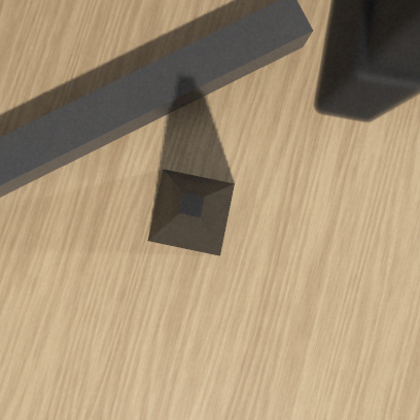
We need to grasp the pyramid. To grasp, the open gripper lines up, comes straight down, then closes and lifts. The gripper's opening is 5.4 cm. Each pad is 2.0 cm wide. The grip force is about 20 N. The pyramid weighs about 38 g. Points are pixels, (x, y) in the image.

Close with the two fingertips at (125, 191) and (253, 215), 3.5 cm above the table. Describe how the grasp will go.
It's held firmly, and lifts cleanly.
